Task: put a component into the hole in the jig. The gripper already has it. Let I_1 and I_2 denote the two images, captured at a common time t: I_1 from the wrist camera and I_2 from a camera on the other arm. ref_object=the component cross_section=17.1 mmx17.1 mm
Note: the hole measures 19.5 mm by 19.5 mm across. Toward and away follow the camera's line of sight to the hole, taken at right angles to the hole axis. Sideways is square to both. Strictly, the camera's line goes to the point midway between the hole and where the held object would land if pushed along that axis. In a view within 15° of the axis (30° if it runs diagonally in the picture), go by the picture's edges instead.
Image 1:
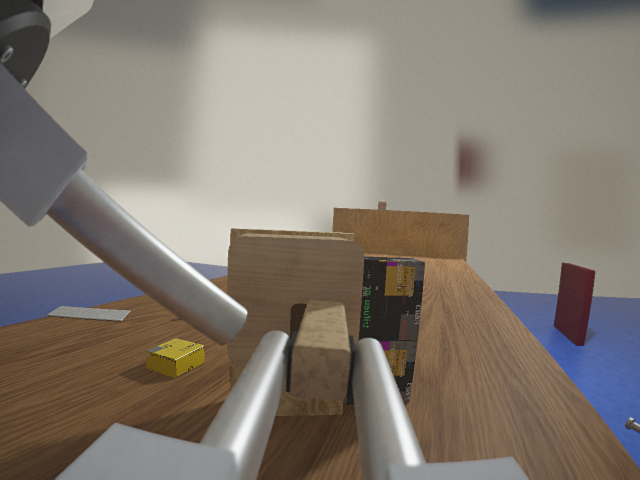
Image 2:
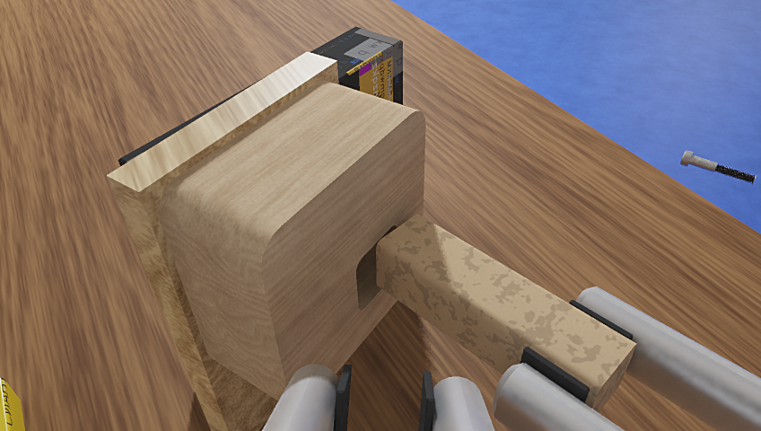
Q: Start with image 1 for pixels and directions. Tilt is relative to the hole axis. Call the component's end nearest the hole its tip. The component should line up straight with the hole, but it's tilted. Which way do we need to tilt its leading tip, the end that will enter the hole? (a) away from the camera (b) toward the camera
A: b
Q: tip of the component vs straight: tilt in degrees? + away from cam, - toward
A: +5.0°
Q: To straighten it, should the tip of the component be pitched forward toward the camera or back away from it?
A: The tip should be pitched forward toward the camera.
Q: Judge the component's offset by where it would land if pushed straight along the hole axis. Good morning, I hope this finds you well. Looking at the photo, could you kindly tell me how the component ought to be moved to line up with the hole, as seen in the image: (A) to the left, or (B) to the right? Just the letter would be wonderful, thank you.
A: A
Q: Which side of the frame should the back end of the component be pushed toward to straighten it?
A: Right
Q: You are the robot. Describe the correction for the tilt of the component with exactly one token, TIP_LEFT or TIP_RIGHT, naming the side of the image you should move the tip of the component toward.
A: TIP_LEFT
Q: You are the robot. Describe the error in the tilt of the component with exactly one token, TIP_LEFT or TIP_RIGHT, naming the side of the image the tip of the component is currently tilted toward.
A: TIP_RIGHT
